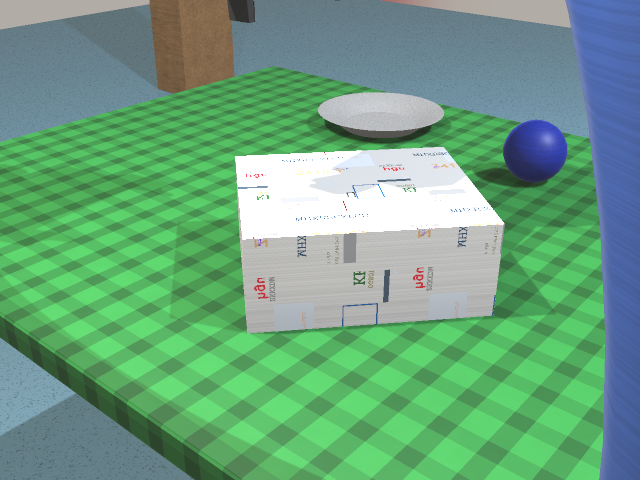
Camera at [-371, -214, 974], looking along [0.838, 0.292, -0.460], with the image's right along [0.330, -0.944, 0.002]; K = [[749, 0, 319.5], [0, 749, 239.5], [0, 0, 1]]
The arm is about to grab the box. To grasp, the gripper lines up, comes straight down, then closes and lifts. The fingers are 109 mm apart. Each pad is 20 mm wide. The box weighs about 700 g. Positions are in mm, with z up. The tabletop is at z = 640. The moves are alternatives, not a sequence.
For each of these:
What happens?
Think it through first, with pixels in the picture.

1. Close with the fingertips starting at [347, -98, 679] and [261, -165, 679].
Open fingertips: [443, 174] and [497, 217]
Their height above the table: 39 mm
Way in: clear.
Between the pads: nothing. They close 10 mm to the side of it.
Answer: The fingers miss it, and close on air.

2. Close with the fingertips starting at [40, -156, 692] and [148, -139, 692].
Open fingertips: [442, 336] and [447, 257]
Their height above the table: 52 mm
Way in: a finger hits the box at [437, 221].
Answer: A finger hits the box on the way in.
